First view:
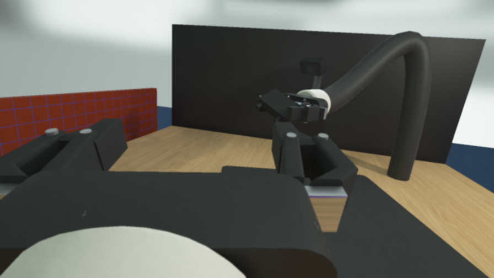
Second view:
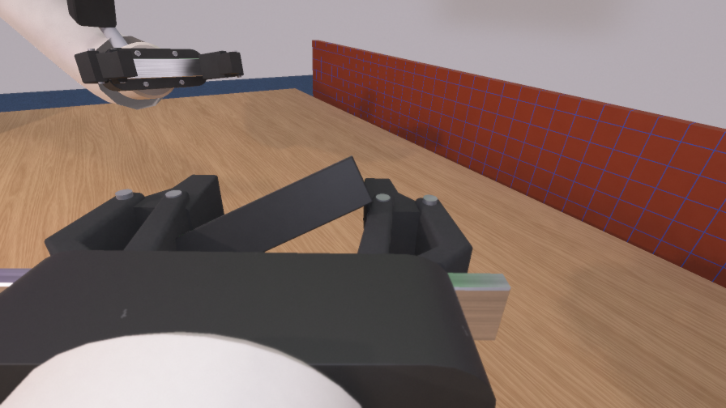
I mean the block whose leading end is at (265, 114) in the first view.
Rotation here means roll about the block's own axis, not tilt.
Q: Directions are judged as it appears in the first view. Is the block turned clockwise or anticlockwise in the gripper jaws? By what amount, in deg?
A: 26 deg clockwise

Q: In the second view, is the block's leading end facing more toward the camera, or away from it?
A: away

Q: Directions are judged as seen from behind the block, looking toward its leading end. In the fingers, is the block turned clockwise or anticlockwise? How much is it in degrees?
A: 26 deg anticlockwise

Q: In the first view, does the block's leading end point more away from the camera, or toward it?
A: toward

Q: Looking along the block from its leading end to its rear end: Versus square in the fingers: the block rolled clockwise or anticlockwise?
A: clockwise

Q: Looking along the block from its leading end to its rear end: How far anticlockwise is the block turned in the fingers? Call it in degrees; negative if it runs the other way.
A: -26
